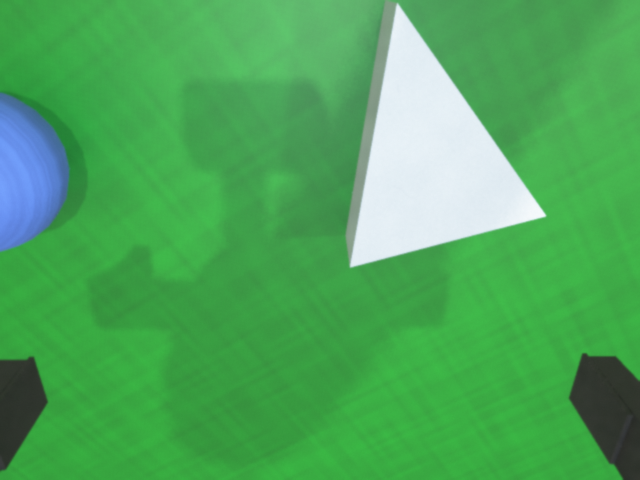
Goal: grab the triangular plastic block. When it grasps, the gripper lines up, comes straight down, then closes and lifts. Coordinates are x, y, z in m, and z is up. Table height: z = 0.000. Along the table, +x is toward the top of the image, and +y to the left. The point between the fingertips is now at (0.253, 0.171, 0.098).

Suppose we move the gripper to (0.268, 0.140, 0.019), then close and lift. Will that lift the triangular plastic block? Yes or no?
Yes

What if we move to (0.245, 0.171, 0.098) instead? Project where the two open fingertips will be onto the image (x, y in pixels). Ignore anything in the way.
(54, 411) and (567, 407)

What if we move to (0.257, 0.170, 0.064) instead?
(108, 265) and (516, 264)
